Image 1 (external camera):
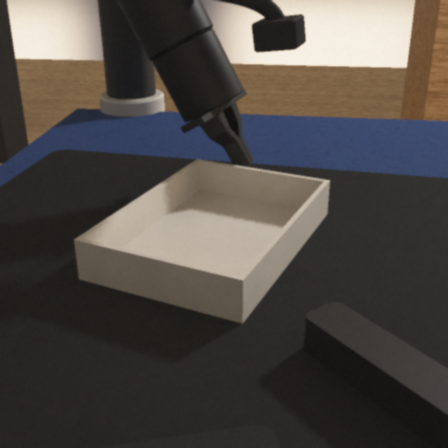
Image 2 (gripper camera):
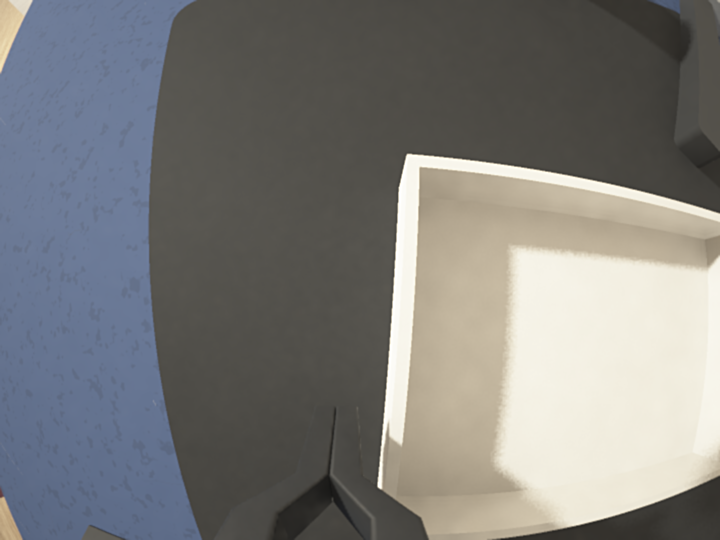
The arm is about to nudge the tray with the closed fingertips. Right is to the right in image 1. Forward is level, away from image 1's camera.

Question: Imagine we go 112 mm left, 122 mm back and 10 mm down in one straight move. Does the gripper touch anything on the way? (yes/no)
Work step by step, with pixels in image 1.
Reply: Path of the gripper's tip: (245, 165) to (102, 232)
Height above the table: 27 mm to 17 mm
After 9 mm, a finger hits the tray at (225, 163).
Answer: yes
